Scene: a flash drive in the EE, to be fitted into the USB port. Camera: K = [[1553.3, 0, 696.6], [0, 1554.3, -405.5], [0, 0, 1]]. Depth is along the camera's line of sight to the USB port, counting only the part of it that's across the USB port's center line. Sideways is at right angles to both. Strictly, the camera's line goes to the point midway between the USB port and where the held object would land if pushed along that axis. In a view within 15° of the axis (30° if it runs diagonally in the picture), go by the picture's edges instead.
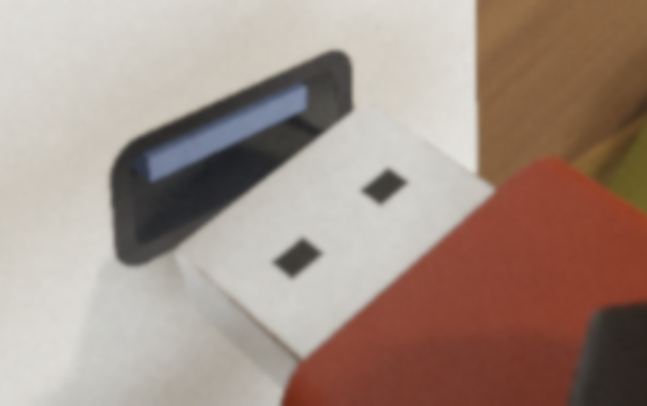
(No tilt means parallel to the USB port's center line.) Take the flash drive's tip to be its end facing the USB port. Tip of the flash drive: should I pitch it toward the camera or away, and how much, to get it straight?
Away, 2°
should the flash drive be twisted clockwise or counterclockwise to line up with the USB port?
clockwise
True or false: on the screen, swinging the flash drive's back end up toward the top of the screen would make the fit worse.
False
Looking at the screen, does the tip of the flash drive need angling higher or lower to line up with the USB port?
Lower
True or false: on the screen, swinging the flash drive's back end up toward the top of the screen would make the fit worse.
False
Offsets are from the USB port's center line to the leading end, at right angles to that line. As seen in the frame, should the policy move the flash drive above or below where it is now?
Above
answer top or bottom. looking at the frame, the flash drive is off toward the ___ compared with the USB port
bottom
